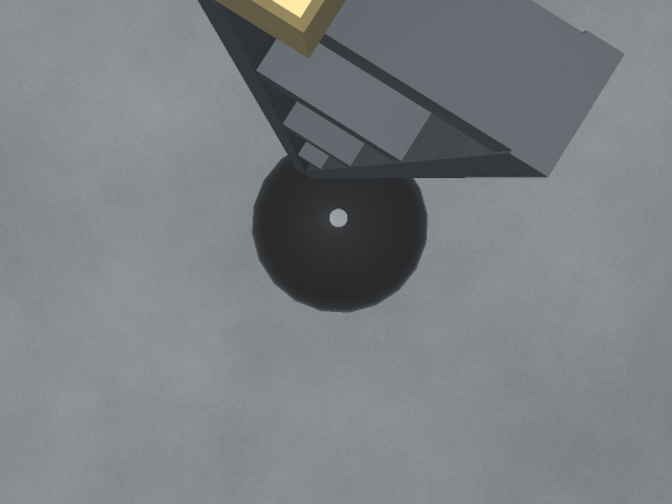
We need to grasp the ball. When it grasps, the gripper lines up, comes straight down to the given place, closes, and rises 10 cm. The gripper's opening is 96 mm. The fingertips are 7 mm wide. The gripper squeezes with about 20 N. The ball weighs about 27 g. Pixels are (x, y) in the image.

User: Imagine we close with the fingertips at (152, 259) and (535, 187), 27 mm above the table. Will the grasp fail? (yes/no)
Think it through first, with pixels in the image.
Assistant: Way in: clear.
The fingers overlap it by 17 mm from their tips.
Width at the pads: 42 mm
Once gripped, the pads press on it about 10° from head-on.
Weight: about 27 g
Center of mass: (340, 224), 0 mm horizontally from the middle of where it's gripped
The pads can hold that.
Answer: no
